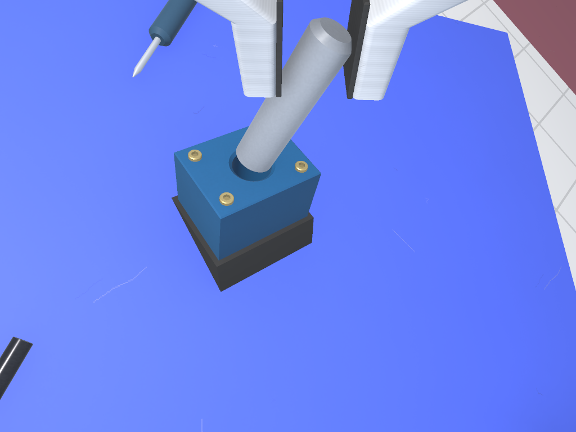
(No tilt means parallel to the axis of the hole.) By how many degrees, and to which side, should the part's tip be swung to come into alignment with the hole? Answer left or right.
19 degrees, right

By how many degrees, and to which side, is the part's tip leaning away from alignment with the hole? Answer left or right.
19 degrees, left

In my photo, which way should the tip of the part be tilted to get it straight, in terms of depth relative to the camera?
Away from the camera

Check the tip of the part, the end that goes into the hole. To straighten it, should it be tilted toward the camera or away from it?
Away from it

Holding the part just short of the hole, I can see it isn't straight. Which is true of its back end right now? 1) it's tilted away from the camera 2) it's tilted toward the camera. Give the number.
1
